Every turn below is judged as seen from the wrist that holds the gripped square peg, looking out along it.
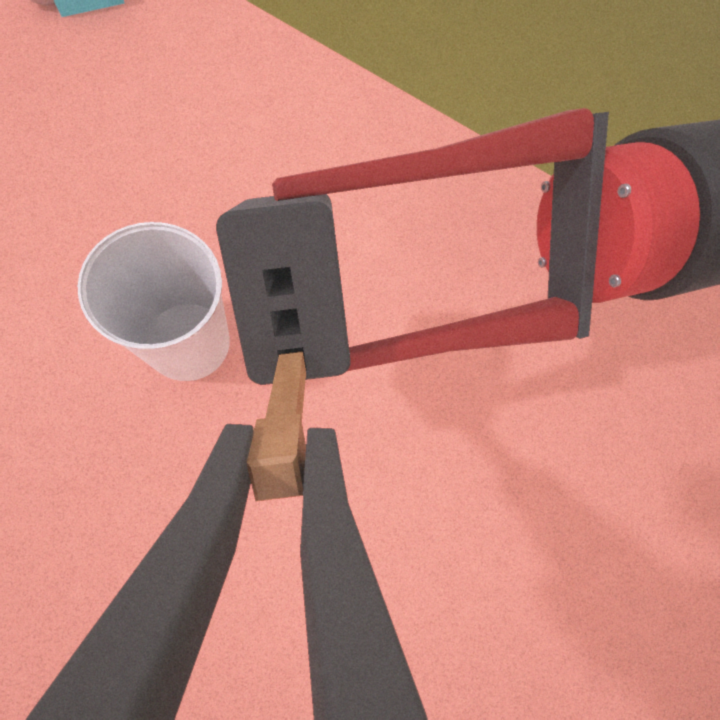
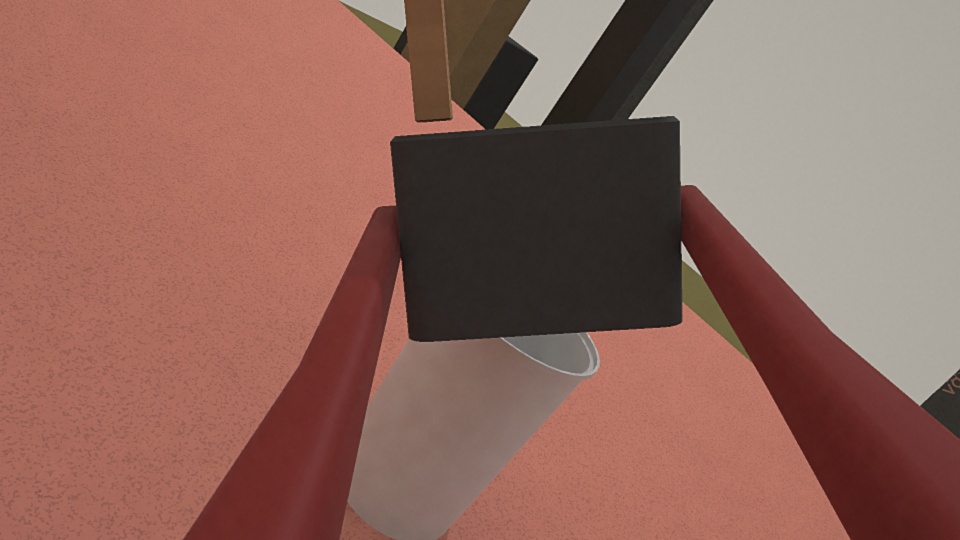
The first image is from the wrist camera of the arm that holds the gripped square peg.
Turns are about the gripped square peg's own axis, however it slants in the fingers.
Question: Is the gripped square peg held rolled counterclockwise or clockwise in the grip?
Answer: counterclockwise
